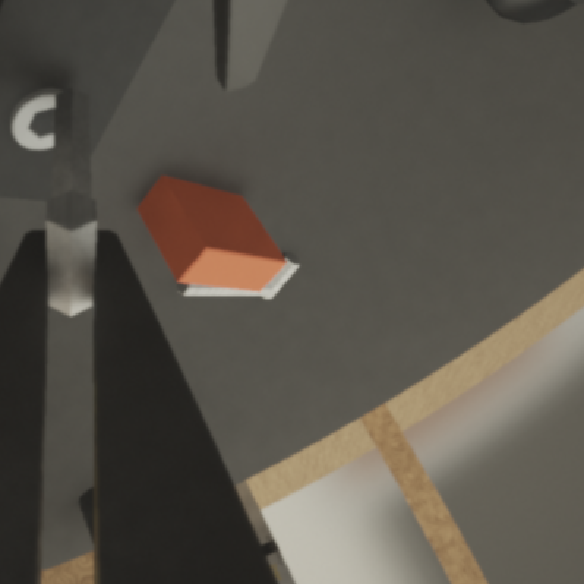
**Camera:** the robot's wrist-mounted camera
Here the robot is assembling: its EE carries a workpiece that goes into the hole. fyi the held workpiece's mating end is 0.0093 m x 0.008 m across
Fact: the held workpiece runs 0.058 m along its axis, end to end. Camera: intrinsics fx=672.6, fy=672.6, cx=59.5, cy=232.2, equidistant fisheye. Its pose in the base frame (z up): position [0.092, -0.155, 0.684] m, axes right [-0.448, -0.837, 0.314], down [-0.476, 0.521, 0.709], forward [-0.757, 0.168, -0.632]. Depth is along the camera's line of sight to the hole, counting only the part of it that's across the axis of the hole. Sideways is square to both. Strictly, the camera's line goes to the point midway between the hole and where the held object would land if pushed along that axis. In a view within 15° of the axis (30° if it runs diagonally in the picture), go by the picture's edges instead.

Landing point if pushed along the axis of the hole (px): [65, 89]
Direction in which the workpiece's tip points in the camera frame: [0.02, -0.75, 0.66]
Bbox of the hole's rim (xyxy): [29, 108, 63, 137]
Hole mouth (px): [46, 123]

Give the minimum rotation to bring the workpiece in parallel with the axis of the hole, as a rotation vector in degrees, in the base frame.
[17, -9, 0]

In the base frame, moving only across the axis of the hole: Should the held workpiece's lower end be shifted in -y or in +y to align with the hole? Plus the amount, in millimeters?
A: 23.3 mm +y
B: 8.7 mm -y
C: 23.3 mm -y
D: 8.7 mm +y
D

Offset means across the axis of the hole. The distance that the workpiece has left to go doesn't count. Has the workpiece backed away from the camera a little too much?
No
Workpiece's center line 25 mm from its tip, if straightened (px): [110, 169]

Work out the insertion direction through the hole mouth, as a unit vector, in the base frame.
[0.00, 0.00, -1.00]

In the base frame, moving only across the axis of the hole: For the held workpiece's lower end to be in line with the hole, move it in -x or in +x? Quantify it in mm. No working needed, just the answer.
5.9 mm -x
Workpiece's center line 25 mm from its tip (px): [71, 173]

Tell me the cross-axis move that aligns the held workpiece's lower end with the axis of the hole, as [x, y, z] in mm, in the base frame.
[-5.9, 8.7, 0.0]
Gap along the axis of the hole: 5.1 mm
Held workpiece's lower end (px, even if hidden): [72, 101]
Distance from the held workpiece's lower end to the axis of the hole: 10.6 mm
